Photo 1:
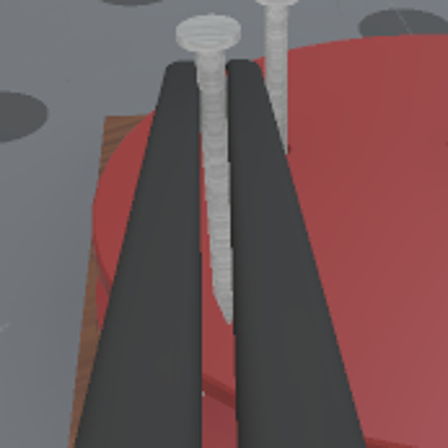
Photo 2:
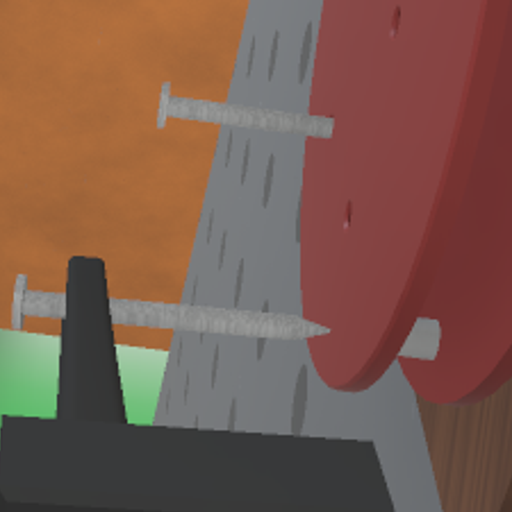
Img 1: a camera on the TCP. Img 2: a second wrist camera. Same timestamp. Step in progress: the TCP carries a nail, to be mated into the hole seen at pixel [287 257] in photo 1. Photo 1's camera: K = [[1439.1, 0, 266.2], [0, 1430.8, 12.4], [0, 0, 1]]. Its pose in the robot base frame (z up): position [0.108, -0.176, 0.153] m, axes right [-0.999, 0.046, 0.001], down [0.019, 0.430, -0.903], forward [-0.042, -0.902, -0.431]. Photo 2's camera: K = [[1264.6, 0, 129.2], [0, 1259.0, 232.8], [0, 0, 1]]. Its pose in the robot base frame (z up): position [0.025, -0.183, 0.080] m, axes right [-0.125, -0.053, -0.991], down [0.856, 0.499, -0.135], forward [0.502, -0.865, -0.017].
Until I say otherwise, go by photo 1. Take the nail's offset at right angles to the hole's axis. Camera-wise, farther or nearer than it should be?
Nearer
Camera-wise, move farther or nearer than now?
Farther
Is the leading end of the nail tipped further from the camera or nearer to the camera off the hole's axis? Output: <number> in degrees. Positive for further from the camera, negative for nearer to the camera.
0
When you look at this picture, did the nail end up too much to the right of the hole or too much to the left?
left
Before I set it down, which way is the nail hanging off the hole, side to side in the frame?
Left
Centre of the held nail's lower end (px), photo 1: (229, 323)
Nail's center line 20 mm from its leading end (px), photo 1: (218, 170)
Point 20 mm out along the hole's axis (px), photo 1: (288, 114)
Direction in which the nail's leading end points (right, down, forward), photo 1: [0.05, 0.90, 0.43]
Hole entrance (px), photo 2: (347, 216)
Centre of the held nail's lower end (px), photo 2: (330, 331)
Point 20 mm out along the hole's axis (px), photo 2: (187, 194)
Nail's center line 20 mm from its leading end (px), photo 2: (159, 315)
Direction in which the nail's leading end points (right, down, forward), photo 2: [1.00, 0.09, 0.00]
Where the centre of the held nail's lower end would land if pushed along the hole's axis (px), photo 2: (346, 333)
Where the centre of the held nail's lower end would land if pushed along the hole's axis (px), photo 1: (229, 337)
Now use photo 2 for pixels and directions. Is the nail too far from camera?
No
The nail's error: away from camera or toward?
Toward the camera.
